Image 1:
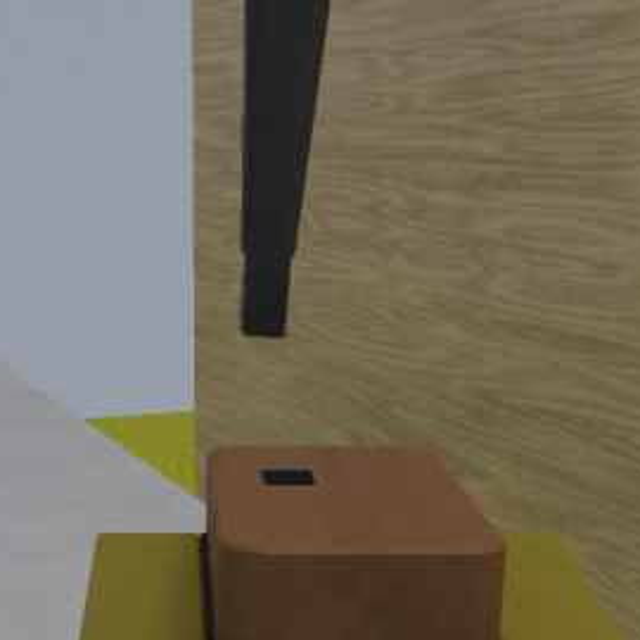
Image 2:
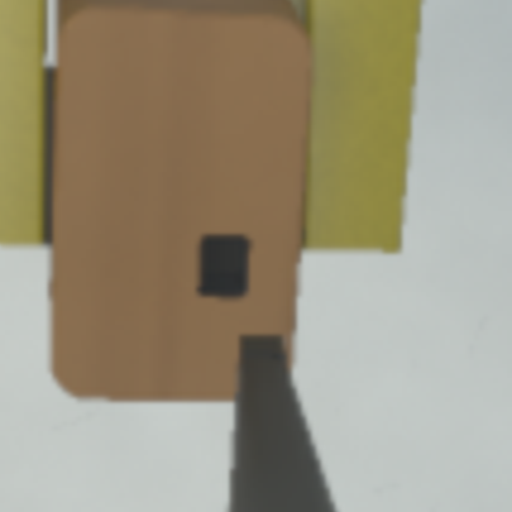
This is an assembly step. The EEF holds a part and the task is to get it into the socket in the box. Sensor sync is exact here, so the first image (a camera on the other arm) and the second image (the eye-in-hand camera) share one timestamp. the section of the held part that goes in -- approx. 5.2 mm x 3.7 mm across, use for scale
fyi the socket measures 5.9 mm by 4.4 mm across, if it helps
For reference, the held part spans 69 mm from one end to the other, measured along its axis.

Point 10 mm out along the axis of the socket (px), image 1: (291, 360)
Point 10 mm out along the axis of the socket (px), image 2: (233, 307)
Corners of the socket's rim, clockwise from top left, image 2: (200, 234), (250, 235), (247, 298), (196, 297)
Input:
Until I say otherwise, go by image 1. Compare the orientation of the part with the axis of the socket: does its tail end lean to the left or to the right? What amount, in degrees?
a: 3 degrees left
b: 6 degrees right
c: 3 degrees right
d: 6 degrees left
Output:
c
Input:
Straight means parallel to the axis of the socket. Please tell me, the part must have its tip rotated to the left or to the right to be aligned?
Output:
To the right.
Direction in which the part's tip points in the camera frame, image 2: [-0.17, -0.37, 0.92]
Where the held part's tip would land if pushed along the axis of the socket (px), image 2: (247, 311)
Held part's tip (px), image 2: (260, 361)
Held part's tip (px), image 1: (261, 333)
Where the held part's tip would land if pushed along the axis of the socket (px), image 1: (258, 466)
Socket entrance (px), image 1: (287, 477)
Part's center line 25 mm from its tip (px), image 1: (285, 24)
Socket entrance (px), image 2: (223, 266)
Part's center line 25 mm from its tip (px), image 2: (275, 491)
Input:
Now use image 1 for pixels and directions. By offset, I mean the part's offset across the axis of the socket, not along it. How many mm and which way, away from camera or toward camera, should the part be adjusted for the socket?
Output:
4 mm toward the camera.
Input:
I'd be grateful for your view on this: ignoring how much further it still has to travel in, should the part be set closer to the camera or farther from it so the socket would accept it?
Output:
closer
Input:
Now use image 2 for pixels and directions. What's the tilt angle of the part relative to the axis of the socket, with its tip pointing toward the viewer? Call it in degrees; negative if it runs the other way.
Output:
-1
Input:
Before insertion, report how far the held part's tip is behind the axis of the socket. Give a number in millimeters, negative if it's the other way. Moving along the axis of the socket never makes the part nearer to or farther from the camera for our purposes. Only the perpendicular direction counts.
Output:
5
